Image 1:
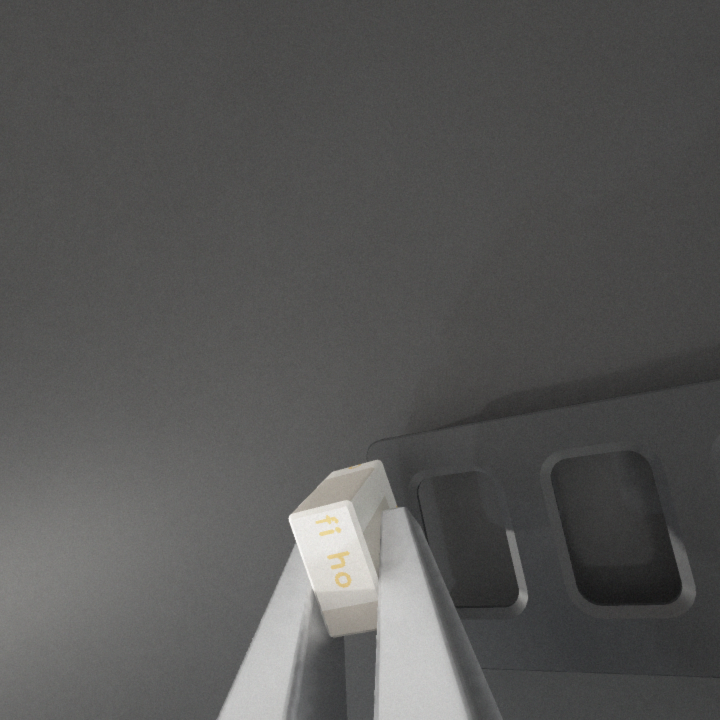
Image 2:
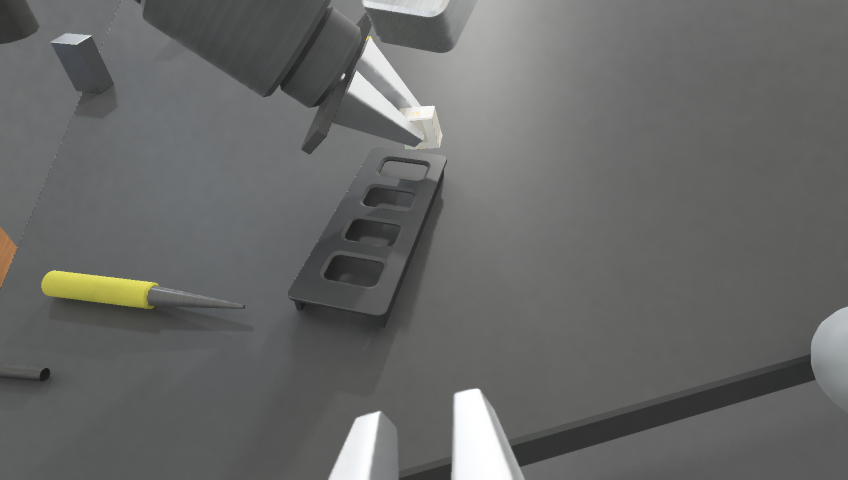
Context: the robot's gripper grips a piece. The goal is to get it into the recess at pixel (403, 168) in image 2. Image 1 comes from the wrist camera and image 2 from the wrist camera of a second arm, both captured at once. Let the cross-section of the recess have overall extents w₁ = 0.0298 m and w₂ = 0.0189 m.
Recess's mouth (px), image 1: (464, 541)
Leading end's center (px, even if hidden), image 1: (372, 514)
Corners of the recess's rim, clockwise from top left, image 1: (411, 480), (490, 469), (522, 609), (438, 610)
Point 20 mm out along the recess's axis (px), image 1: (435, 573)
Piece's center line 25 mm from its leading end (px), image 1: (338, 572)
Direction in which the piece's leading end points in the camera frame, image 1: [0.26, -0.11, 0.96]
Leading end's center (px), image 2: (424, 143)
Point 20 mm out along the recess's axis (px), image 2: (401, 142)
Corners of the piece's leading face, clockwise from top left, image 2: (409, 138), (441, 136), (438, 148), (406, 149)
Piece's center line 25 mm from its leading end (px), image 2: (414, 112)
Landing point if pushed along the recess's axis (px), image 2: (424, 156)
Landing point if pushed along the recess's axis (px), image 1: (391, 503)

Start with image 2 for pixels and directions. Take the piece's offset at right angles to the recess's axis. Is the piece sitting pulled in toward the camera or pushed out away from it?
Pushed out away from the camera, 12 mm.

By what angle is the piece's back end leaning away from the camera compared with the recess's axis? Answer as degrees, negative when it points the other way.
-7

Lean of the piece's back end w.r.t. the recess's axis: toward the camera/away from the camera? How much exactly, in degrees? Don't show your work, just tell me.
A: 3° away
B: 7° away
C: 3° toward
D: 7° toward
D

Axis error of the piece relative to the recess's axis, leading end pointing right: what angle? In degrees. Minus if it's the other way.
12

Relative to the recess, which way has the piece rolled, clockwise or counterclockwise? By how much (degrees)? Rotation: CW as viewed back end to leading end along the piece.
Counterclockwise, 4°

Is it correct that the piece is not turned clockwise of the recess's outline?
Yes

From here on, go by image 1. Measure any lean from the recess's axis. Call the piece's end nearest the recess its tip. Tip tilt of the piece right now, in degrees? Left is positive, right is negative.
+12°

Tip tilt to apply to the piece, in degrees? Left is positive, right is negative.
-12°

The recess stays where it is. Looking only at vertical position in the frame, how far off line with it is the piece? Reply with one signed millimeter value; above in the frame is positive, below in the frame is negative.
+6 mm

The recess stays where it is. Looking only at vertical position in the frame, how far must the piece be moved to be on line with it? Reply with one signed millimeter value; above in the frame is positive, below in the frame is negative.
-6 mm

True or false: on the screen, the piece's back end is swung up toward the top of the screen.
False

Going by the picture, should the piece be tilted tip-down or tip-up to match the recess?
tip-down

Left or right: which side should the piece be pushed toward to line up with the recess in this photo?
right

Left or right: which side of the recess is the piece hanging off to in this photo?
left
